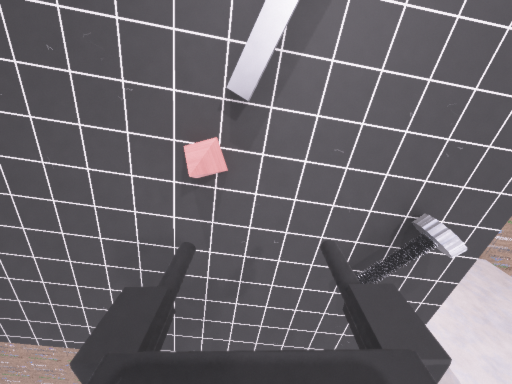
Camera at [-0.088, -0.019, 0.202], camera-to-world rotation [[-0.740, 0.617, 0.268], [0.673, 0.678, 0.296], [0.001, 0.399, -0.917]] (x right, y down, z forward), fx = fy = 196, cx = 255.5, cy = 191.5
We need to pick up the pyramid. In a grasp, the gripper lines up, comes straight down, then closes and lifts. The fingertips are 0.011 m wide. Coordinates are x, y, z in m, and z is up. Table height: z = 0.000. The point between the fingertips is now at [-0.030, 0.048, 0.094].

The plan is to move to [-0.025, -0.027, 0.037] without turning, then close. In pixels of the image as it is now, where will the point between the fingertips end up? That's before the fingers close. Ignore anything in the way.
[193, 153]

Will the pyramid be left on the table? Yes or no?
Yes
